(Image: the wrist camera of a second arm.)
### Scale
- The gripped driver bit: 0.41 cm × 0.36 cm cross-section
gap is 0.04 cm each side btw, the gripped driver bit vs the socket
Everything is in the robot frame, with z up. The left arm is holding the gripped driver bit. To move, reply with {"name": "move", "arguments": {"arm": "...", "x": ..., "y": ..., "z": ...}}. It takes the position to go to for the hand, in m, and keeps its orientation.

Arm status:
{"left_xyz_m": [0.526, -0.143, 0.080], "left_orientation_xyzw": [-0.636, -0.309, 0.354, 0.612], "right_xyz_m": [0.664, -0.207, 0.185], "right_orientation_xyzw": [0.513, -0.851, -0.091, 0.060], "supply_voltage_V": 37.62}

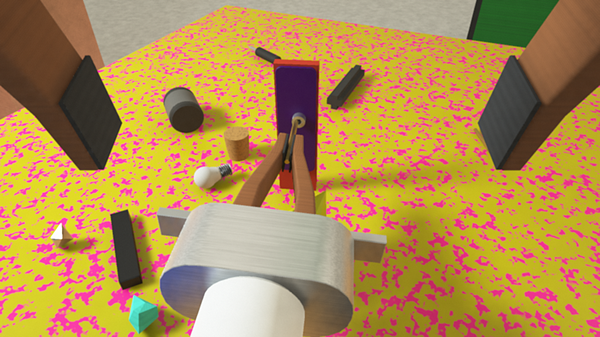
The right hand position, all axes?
[0.664, -0.207, 0.185]
